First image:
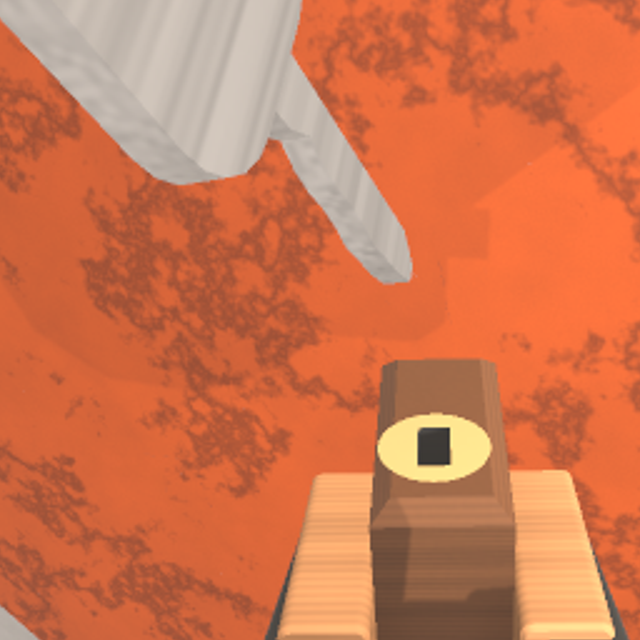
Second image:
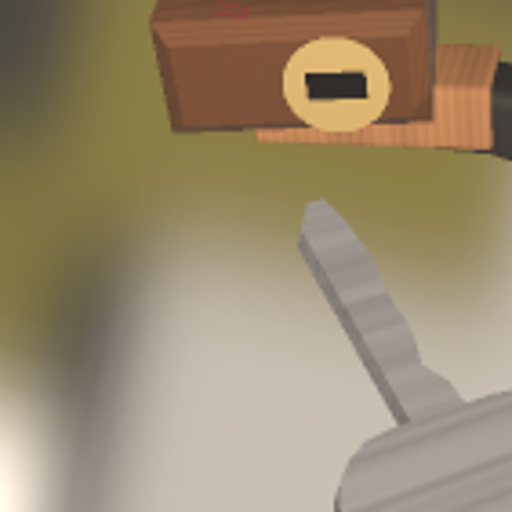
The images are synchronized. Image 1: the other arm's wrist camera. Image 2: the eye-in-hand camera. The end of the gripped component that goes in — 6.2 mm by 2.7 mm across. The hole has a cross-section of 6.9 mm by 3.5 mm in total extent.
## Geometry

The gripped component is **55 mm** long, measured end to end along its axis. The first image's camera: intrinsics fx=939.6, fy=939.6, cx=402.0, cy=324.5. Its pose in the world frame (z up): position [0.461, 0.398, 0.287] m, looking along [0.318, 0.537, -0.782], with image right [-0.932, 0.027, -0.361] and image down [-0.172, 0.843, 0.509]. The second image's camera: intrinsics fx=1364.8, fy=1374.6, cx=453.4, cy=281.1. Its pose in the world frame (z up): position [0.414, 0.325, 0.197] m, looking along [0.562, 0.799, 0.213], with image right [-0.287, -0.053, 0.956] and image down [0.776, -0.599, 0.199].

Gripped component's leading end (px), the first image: [398, 274]
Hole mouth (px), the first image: [434, 446]
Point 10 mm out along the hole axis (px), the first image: [432, 366]
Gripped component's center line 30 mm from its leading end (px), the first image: [246, 55]
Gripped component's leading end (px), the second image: [314, 210]
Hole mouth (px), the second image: [336, 86]
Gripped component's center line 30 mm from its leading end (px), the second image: [450, 444]
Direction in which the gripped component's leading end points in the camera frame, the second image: [-0.47, -0.75, 0.47]
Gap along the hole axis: 20.0 mm
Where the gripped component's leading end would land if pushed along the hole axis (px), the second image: [329, 110]
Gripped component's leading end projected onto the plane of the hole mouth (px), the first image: [405, 440]
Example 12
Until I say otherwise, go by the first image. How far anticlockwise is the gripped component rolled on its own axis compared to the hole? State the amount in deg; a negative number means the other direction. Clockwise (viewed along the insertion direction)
-13
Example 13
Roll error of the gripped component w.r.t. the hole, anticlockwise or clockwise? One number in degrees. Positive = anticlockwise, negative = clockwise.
-13
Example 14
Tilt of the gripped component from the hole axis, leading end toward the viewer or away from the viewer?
Away
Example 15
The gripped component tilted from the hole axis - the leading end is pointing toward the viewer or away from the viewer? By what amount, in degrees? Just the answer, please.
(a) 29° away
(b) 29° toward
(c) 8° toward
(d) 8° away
a
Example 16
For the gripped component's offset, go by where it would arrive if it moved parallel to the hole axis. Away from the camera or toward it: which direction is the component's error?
Away from the camera.
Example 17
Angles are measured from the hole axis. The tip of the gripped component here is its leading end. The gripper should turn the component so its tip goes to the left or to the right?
So the tip goes to the left.
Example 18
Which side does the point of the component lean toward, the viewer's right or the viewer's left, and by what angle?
The viewer's right, 20°
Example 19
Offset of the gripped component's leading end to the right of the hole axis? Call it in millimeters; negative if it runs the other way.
-3.0
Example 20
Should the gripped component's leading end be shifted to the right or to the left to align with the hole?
Right
